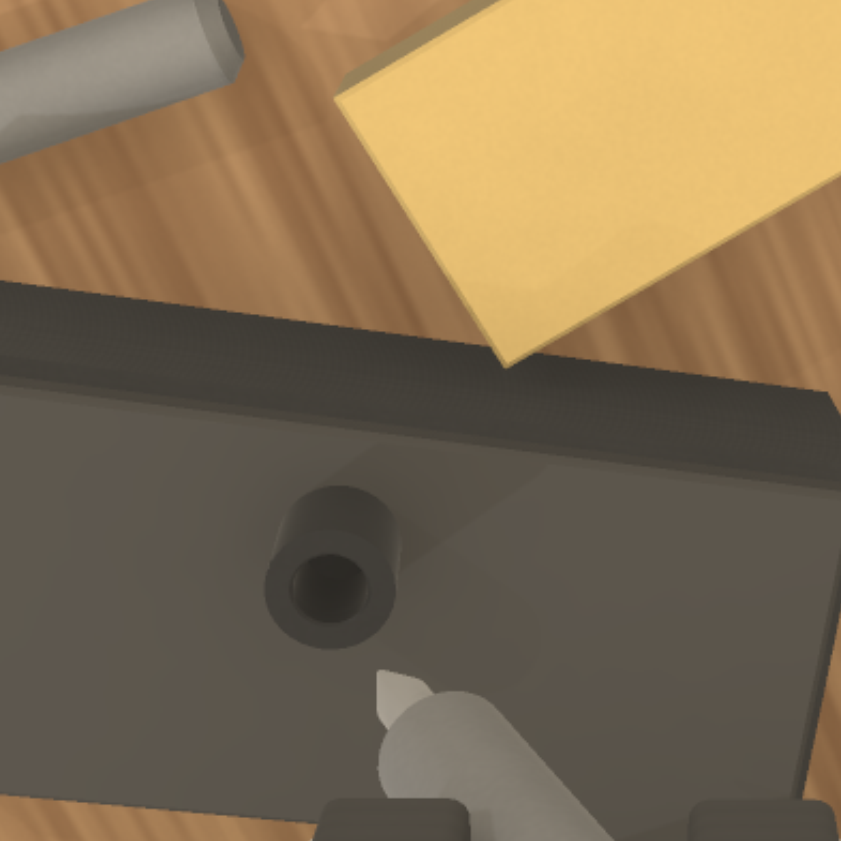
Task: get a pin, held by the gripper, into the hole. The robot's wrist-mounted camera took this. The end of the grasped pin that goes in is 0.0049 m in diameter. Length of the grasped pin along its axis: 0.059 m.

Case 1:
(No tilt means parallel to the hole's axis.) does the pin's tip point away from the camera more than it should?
yes

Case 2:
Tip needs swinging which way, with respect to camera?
Toward the camera.

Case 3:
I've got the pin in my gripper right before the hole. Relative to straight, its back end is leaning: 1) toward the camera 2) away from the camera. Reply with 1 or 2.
1

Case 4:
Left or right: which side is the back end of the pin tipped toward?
Right

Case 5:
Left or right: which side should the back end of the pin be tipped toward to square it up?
Left

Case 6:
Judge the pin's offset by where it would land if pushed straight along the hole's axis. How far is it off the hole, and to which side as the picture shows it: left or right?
5.8 mm to the right

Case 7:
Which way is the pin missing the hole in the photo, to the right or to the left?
It's missing it to the right.
